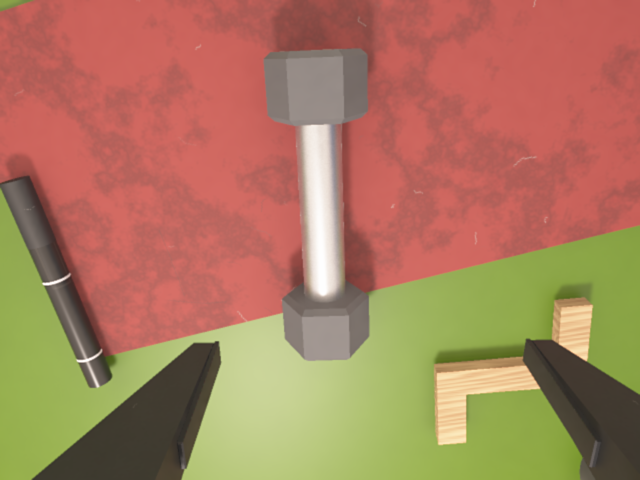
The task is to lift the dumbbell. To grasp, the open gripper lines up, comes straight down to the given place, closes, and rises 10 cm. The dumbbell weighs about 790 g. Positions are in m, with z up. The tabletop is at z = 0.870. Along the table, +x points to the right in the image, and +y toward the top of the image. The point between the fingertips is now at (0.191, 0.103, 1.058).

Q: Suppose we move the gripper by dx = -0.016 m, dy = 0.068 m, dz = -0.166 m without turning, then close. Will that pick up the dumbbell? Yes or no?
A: No

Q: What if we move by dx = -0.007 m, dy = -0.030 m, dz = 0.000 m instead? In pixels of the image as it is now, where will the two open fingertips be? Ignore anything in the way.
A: (203, 453) and (480, 451)

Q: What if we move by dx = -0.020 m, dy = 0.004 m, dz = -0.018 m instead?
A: (158, 302) and (425, 299)

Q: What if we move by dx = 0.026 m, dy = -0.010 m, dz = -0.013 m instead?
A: (332, 356) and (601, 354)
